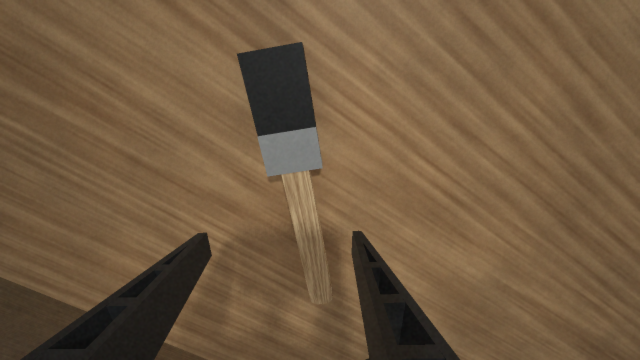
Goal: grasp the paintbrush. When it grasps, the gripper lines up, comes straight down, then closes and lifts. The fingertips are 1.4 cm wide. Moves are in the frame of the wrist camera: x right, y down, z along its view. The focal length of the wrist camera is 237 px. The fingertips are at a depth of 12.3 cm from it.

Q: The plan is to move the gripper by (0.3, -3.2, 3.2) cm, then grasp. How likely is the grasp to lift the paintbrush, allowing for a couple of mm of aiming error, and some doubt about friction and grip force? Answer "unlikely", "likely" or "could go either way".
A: could go either way
